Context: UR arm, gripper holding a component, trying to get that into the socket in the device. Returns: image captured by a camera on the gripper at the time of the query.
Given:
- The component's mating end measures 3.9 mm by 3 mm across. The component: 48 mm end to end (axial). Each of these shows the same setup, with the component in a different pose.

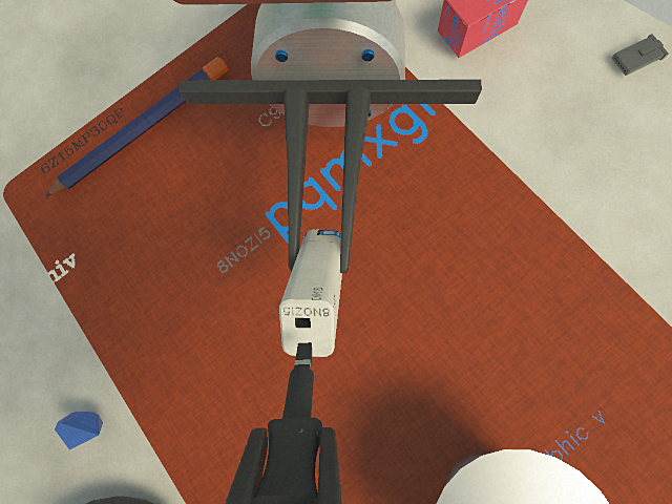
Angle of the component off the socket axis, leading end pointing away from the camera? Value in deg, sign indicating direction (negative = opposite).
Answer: 5
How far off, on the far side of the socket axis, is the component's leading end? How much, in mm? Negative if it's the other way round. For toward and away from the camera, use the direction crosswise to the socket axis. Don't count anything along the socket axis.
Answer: 1.7
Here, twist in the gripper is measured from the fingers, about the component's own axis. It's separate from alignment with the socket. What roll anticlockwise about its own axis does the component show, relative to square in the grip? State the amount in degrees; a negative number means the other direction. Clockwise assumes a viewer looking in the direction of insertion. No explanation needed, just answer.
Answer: 3

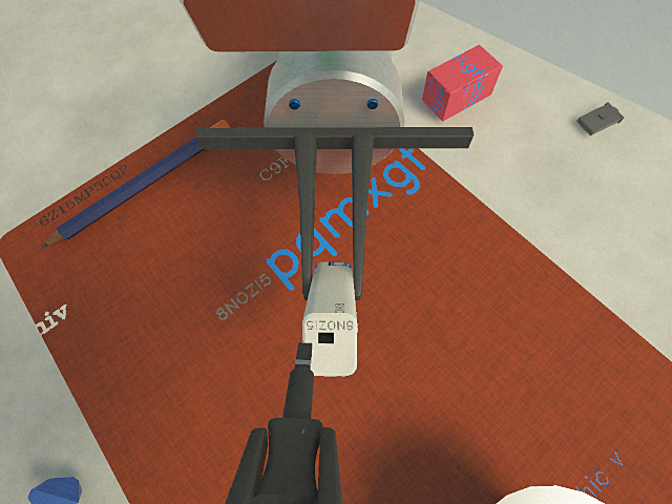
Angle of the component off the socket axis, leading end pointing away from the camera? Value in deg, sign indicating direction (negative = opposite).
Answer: -6
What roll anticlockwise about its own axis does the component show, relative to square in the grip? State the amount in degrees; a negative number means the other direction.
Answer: -3

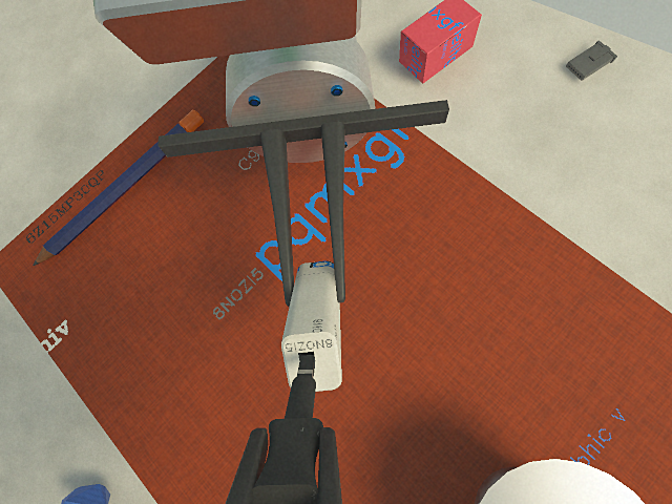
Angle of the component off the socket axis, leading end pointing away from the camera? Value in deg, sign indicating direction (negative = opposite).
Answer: 7
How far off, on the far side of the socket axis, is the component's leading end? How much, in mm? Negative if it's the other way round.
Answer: -1.8
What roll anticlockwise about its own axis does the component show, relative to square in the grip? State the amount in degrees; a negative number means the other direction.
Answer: 2

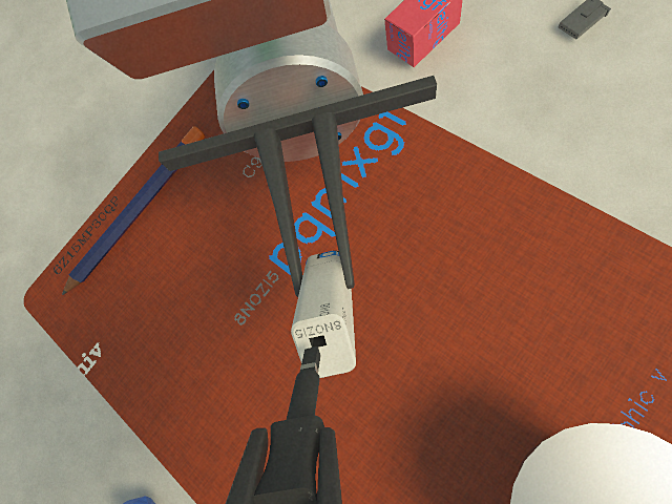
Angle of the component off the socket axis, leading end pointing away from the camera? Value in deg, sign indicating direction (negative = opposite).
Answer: 2
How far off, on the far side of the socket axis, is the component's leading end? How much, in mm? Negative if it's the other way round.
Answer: -0.3
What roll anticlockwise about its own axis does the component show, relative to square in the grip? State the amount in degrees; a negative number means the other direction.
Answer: 14

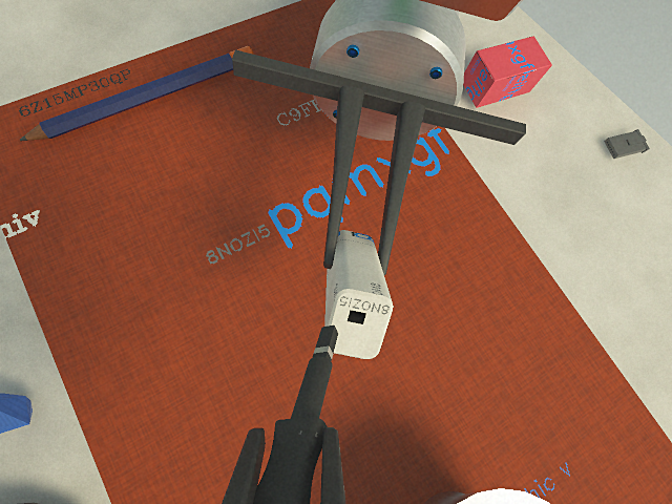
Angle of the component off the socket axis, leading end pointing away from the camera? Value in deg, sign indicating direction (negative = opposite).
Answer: -11
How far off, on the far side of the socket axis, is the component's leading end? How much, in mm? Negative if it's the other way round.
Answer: 2.4
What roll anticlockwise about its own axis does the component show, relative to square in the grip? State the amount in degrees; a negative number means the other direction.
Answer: 21

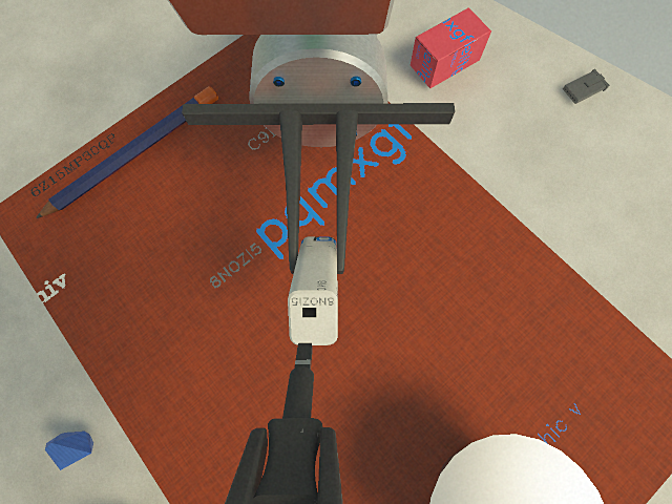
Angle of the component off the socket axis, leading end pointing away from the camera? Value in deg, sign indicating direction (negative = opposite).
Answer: 0
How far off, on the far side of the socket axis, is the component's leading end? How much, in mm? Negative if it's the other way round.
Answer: 0.0
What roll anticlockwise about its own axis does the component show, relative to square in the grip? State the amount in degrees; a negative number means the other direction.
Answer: 0
